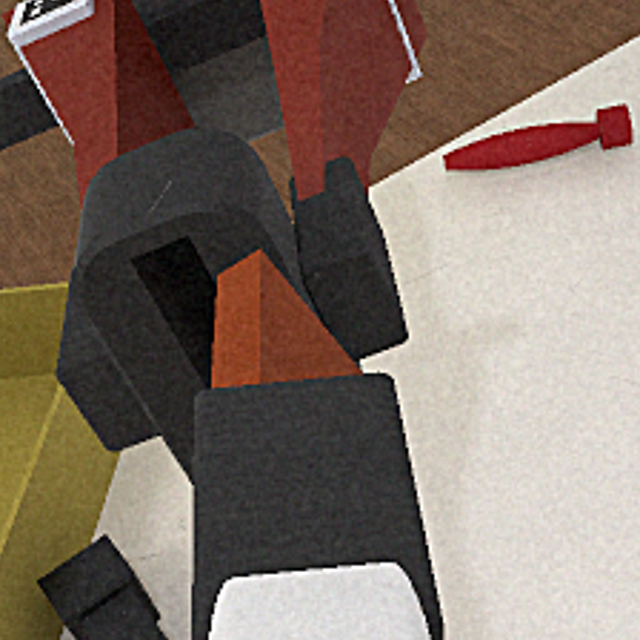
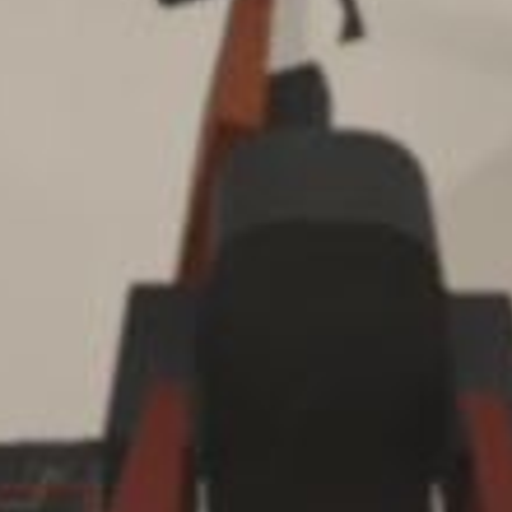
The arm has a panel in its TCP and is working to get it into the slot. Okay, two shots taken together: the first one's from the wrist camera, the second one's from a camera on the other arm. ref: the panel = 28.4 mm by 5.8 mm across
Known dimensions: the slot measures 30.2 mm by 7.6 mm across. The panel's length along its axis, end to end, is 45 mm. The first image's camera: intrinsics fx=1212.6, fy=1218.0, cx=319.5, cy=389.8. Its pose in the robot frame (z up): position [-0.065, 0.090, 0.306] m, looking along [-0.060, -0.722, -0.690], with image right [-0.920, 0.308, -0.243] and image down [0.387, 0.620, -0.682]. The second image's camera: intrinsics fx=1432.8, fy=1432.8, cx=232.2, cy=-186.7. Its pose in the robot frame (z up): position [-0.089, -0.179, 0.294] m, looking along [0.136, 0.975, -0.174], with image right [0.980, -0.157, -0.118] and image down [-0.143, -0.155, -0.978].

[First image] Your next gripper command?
Tilt the panel's back end 3° to the right, pivoting on its tip. Roll it 12° clockwise, as seen from its back end. Shift the panel 12 mm to the left and 5 mm further from the camera. Then guide it straight in.

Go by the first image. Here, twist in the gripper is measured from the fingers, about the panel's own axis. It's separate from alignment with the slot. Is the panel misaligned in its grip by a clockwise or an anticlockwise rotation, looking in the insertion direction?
Anticlockwise

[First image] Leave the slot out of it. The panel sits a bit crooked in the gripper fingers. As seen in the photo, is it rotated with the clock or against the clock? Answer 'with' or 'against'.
against
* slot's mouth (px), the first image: [214, 344]
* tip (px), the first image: [312, 348]
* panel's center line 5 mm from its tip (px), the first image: [314, 374]
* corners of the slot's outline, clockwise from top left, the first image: [129, 259], [188, 235], [291, 420], [237, 440]
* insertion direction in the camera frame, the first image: [-0.08, -0.61, 0.79]
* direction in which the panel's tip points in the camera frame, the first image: [-0.04, -0.59, 0.81]
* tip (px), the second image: [214, 218]
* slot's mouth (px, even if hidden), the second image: [315, 266]
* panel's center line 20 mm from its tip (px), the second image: [226, 132]
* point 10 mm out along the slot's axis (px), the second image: [314, 219]
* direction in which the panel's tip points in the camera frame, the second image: [-0.07, 0.32, -0.94]
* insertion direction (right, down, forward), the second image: [-0.04, 0.29, -0.96]
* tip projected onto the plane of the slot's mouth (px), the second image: [210, 261]
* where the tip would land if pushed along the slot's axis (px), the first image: [307, 305]
